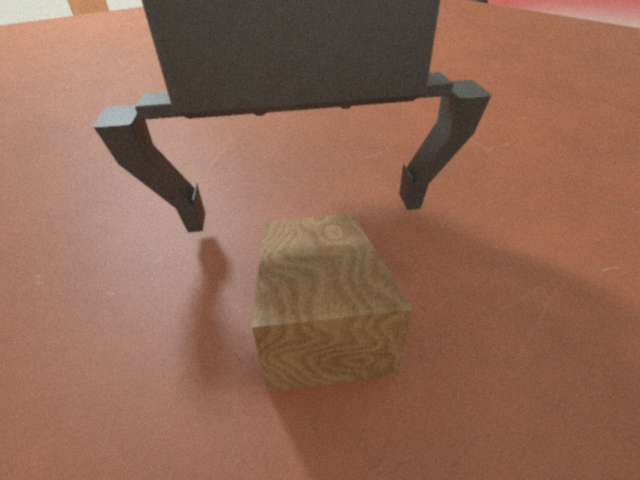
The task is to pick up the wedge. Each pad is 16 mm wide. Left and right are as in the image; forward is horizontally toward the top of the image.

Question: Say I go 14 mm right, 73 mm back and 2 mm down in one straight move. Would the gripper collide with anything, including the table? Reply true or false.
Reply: false
